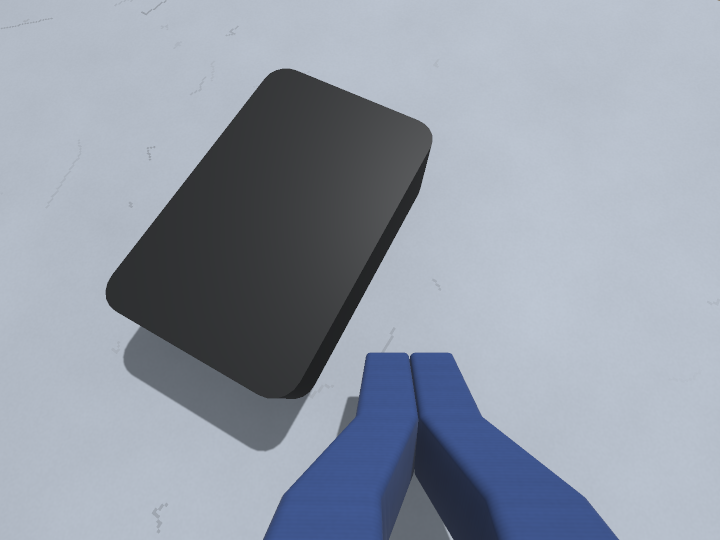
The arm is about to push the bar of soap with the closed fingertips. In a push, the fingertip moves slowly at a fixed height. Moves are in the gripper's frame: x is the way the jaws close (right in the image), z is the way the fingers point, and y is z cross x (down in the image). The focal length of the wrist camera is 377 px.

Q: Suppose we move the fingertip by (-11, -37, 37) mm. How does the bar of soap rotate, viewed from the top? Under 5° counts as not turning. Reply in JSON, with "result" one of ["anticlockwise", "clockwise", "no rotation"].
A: {"result": "anticlockwise"}

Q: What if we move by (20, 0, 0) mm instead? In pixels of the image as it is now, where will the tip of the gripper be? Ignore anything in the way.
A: (490, 384)

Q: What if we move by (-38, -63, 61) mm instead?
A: (276, 86)
